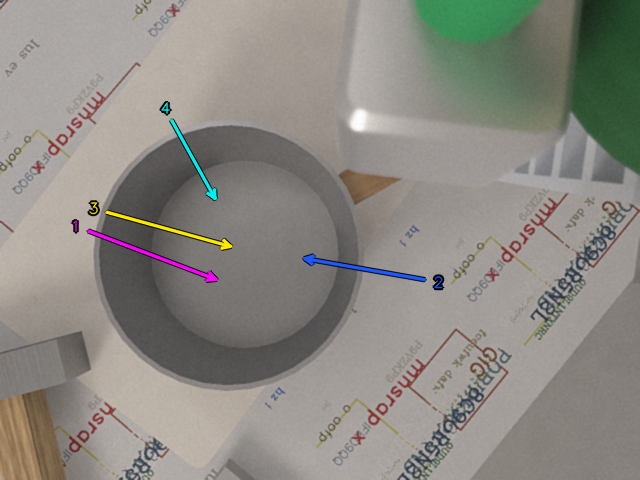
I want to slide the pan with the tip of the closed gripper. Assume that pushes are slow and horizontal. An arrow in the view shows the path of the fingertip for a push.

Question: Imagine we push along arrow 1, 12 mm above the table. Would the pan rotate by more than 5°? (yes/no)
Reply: yes
